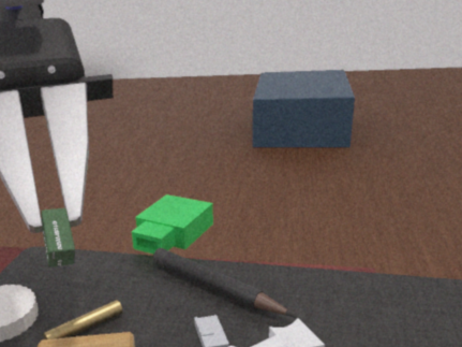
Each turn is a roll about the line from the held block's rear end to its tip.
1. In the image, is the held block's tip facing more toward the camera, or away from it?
toward
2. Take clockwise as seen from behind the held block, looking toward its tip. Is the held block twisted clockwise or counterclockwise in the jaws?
counterclockwise
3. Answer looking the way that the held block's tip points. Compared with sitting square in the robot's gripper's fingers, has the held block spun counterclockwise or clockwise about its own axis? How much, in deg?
counterclockwise, 7°
